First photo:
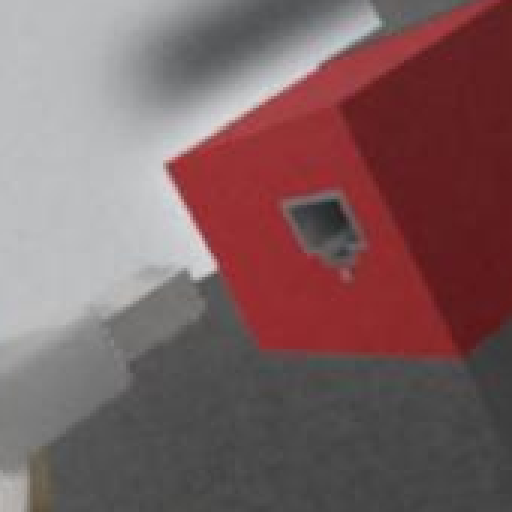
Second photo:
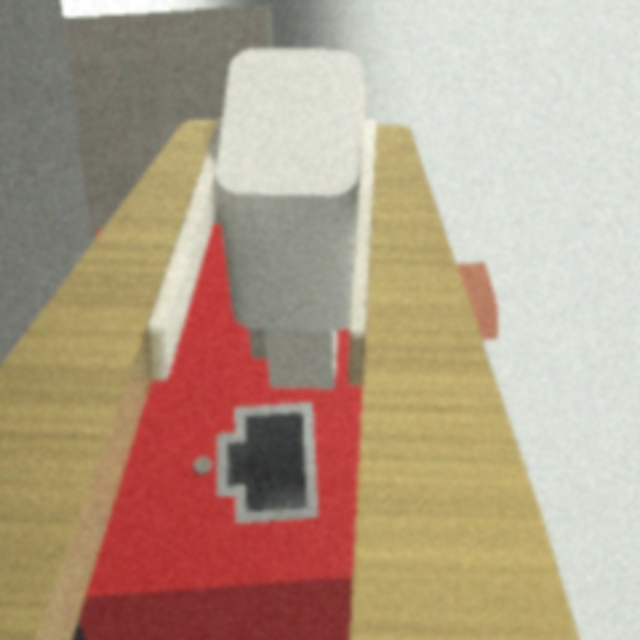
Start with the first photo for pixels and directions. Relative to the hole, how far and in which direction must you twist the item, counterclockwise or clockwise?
Twist it 6° counterclockwise.
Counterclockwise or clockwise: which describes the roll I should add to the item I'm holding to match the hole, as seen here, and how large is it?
Counterclockwise, 6°.
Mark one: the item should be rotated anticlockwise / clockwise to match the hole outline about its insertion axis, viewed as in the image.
anticlockwise
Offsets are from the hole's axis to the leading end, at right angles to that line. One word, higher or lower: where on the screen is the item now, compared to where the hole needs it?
higher
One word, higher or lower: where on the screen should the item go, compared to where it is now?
lower
